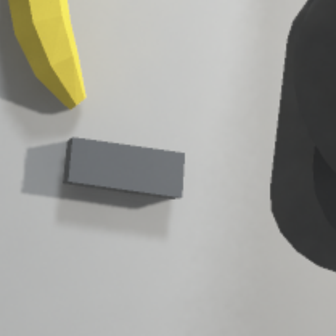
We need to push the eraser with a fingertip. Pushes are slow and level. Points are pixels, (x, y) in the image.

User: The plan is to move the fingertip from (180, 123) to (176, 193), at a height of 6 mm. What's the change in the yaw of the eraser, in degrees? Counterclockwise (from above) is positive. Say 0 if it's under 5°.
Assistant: -38
